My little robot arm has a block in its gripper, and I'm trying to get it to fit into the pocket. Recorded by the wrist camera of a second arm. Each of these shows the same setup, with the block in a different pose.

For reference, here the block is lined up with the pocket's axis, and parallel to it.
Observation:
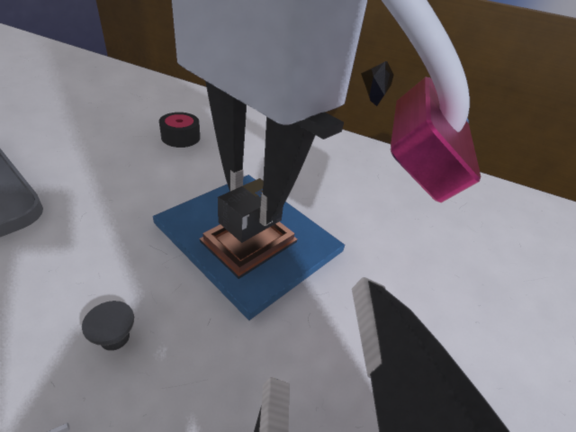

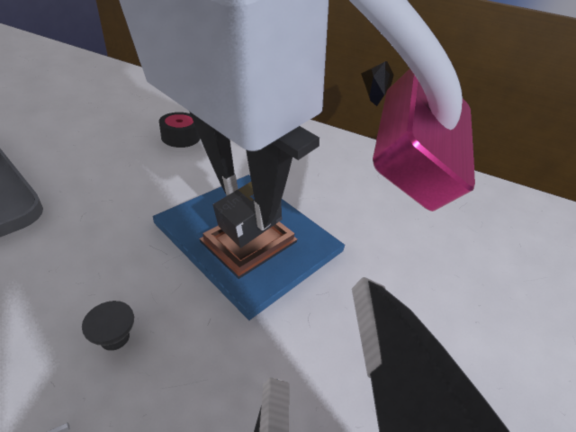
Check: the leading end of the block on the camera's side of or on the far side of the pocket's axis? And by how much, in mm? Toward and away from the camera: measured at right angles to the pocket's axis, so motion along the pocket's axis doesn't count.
Camera's side, 2 mm
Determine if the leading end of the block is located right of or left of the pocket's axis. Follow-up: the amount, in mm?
0 mm
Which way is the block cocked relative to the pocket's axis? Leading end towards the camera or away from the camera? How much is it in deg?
Away, 8°
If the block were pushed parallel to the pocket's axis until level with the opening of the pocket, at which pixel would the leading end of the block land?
[249, 235]
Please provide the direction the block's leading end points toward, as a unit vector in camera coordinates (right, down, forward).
[0.01, 0.65, 0.76]
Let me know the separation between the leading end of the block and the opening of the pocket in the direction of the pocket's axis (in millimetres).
12 mm

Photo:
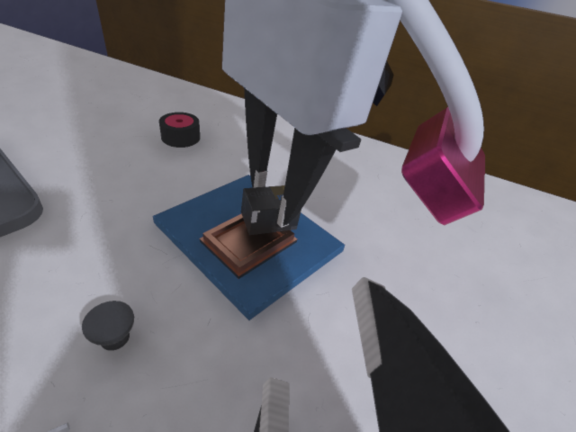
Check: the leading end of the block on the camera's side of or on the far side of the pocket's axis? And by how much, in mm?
Far side, 14 mm
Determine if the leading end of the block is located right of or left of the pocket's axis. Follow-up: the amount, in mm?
Right, 14 mm
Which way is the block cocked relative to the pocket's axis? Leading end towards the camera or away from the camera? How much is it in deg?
0°
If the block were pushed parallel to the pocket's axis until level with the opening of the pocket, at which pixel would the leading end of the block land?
[268, 222]
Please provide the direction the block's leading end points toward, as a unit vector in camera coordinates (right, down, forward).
[-0.17, 0.74, 0.65]
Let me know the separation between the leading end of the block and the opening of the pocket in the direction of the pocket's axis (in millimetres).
1 mm

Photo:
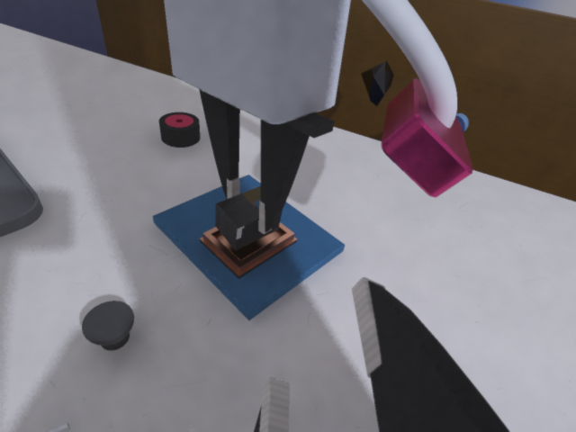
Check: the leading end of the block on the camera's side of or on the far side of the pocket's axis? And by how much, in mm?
Camera's side, 1 mm
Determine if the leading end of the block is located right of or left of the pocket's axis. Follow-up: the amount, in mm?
Left, 2 mm
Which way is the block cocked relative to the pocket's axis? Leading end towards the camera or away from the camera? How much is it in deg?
Away, 6°
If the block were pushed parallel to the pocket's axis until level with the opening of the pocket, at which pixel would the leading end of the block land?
[246, 234]
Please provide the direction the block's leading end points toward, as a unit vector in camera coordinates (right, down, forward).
[-0.17, 0.67, 0.72]
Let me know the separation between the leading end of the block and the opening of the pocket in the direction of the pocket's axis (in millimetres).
6 mm

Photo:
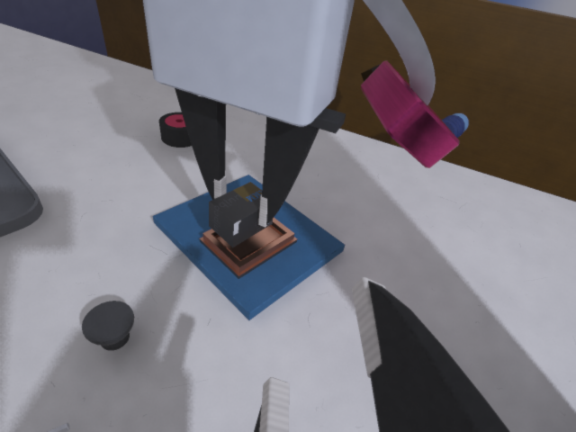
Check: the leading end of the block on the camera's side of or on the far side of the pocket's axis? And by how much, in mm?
Camera's side, 1 mm
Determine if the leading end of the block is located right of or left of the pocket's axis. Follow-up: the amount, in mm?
Left, 7 mm
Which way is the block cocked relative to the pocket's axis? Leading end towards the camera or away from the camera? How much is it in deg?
Away, 2°
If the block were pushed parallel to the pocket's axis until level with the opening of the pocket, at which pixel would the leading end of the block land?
[240, 233]
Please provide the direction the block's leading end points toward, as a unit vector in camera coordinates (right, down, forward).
[-0.15, 0.72, 0.68]
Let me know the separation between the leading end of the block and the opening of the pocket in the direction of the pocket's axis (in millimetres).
8 mm

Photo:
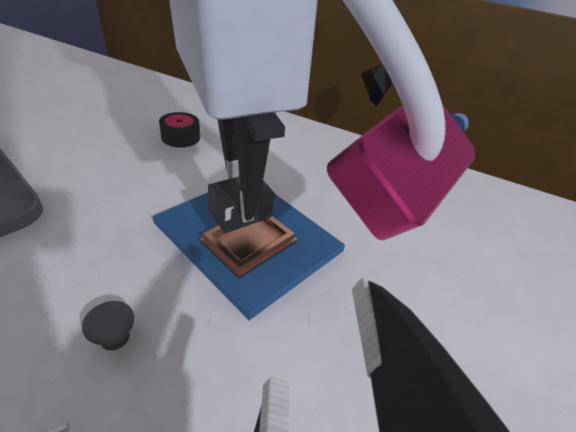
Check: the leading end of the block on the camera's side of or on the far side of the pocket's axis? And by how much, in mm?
Far side, 3 mm
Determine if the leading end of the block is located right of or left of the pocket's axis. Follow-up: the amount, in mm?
Left, 8 mm
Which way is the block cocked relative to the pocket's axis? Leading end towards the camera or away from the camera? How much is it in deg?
Away, 3°
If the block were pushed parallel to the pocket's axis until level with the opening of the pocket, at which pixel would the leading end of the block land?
[239, 230]
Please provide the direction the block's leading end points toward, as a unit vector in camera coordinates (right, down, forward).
[-0.17, 0.71, 0.69]
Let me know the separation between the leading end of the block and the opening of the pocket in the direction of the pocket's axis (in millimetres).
16 mm

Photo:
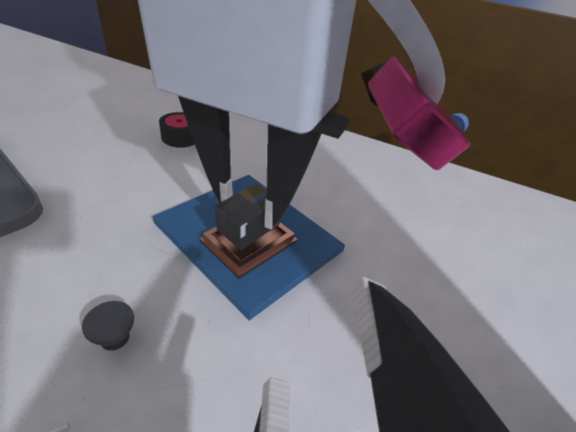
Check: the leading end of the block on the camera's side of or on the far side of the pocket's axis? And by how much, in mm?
Camera's side, 3 mm
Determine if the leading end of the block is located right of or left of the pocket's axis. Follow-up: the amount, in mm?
Left, 1 mm
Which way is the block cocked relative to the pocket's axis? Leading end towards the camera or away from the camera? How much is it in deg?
Away, 2°
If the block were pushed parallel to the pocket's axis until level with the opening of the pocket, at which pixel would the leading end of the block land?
[248, 235]
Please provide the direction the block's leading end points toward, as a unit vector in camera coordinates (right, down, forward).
[-0.08, 0.72, 0.69]
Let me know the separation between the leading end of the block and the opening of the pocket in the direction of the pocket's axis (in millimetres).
9 mm

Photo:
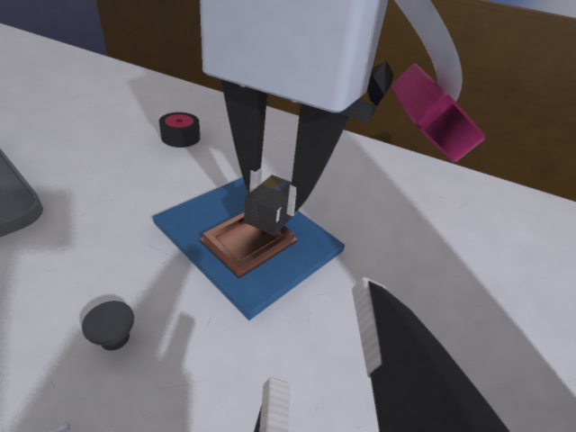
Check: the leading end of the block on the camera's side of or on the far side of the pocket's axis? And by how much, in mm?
Far side, 14 mm
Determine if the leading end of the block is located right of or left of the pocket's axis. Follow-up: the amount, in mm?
Right, 16 mm
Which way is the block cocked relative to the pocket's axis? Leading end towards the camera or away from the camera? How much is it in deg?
Towards, 3°
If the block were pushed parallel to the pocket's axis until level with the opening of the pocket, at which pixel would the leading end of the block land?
[271, 223]
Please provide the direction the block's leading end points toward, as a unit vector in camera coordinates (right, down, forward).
[-0.11, 0.78, 0.62]
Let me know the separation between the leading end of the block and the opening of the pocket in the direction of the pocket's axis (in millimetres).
7 mm
